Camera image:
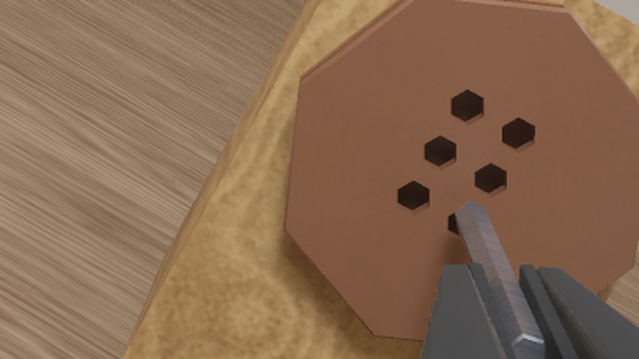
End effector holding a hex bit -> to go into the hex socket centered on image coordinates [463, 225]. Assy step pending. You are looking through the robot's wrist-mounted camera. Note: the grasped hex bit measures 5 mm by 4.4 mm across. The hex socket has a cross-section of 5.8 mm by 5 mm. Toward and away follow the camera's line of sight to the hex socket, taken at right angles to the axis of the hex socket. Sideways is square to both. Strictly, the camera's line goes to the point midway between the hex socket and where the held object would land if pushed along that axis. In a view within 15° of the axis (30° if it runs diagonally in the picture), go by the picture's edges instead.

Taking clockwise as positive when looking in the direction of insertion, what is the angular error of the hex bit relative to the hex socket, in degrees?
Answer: -10°

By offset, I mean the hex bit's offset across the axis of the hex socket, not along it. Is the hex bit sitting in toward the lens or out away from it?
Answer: in

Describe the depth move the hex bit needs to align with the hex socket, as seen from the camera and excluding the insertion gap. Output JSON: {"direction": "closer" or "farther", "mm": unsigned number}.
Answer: {"direction": "farther", "mm": 3}

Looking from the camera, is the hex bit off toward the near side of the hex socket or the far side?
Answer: Near side

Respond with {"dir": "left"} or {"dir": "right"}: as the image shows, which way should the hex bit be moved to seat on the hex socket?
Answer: {"dir": "left"}
